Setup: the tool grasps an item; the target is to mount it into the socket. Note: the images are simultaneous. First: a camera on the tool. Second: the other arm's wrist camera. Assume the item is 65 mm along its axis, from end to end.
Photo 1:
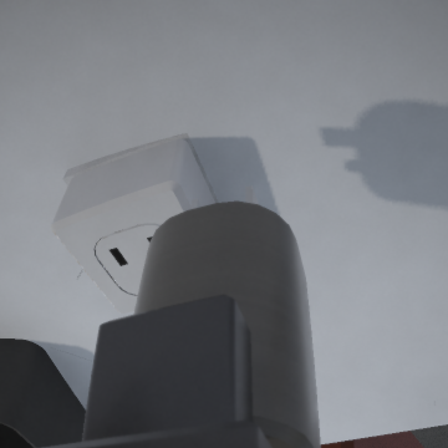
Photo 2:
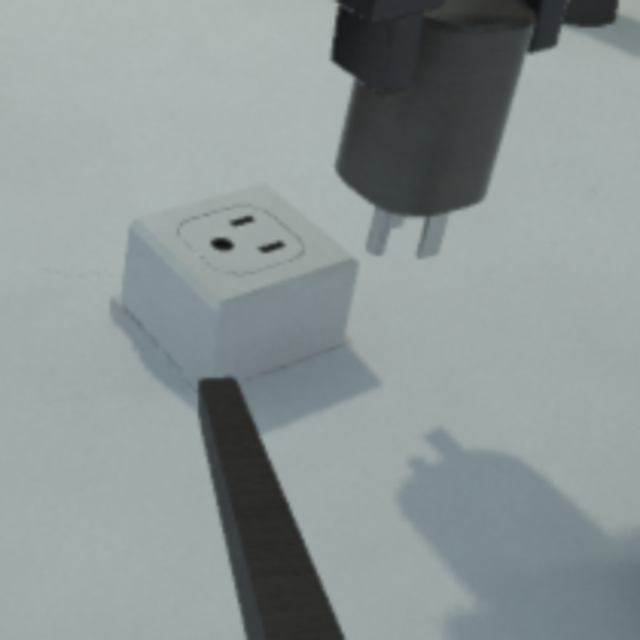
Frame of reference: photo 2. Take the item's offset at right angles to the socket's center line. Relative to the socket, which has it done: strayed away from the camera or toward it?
toward
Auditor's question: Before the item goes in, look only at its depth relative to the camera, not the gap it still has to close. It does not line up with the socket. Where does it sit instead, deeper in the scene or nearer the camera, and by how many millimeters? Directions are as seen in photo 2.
Nearer the camera, 10.9 mm
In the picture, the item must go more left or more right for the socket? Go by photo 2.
More left
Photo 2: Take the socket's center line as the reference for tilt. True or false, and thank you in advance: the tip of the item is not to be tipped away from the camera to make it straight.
False
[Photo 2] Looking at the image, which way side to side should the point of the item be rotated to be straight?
Right
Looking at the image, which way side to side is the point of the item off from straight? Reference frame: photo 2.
Left
